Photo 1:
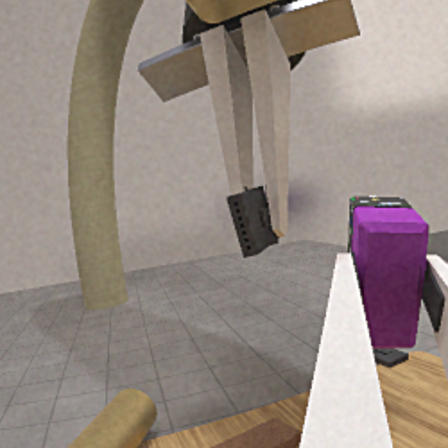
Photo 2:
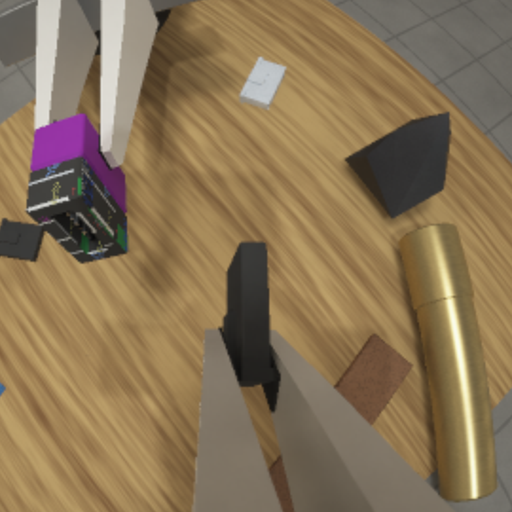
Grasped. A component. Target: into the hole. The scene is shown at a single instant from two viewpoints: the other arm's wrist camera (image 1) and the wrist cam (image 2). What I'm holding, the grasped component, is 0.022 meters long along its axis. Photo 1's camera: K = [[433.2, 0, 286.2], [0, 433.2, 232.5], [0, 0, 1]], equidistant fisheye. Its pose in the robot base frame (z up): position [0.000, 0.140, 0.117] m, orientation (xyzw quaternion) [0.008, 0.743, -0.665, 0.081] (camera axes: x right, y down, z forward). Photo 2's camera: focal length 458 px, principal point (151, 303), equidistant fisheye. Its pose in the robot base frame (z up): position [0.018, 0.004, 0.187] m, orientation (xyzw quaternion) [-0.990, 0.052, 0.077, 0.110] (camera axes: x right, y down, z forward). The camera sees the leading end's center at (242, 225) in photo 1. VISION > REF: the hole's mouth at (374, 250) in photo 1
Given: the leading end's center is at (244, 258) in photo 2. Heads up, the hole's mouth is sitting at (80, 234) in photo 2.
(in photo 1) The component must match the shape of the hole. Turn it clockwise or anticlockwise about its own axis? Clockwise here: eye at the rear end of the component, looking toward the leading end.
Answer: Anticlockwise

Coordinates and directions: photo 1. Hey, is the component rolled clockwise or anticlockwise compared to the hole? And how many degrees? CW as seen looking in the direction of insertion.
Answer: 17° clockwise

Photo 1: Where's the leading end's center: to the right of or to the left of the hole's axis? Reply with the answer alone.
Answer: Left

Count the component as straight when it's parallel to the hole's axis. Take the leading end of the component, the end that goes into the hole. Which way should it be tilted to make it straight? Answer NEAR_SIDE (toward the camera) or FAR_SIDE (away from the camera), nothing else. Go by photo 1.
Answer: FAR_SIDE

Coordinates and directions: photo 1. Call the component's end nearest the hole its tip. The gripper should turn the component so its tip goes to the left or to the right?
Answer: So the tip goes to the right.

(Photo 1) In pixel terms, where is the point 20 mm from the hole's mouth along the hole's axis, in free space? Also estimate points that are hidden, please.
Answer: (365, 226)

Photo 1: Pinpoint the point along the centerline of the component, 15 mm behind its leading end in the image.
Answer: (257, 219)

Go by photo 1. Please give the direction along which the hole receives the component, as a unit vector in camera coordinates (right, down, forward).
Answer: [-0.07, 0.28, -0.96]

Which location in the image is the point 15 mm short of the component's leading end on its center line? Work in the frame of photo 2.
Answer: (246, 341)

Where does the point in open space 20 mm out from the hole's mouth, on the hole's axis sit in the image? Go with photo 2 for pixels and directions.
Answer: (79, 323)

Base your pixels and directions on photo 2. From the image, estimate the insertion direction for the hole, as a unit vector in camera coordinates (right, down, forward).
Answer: [-0.06, -0.92, 0.38]

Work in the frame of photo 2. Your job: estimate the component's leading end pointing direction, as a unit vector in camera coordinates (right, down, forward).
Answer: [0.02, -0.97, 0.23]

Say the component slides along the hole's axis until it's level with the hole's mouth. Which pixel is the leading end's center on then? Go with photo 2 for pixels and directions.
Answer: (233, 195)

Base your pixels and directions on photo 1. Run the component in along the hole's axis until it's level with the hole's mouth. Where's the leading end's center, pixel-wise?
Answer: (232, 241)

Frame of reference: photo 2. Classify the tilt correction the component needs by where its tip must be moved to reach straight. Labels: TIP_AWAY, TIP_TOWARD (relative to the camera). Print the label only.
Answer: TIP_AWAY

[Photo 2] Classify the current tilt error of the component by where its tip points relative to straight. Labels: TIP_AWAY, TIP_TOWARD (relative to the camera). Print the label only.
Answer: TIP_TOWARD
